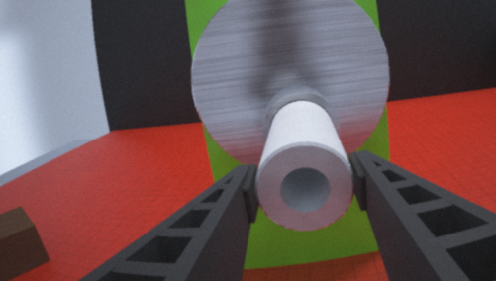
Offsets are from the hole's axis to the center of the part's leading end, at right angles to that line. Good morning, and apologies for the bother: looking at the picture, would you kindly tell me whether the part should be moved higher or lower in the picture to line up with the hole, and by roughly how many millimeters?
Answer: Lower, by 2 mm

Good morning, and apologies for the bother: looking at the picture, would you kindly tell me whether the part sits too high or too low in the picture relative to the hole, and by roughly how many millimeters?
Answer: Too high, by 2 mm

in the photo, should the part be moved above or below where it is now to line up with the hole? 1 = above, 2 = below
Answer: 2

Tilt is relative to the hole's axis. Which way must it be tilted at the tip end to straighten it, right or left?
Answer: left

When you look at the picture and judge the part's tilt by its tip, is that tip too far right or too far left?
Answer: The tip is too far right.
